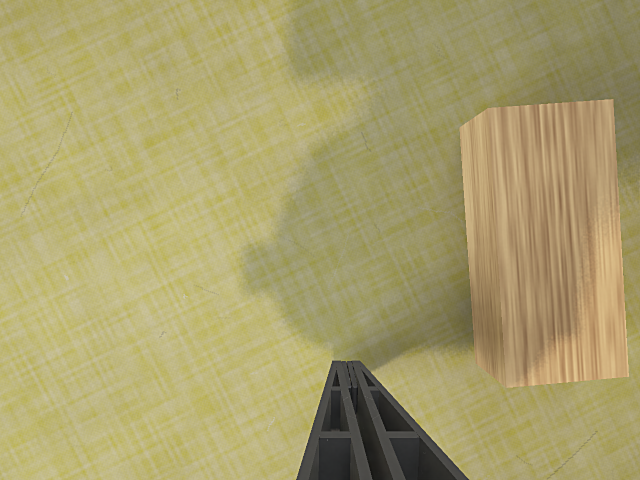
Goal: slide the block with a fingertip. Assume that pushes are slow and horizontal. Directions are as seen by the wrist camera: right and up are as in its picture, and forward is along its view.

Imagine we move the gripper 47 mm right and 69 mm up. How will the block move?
It slides, and turns clockwise by about 15° (seen from above).
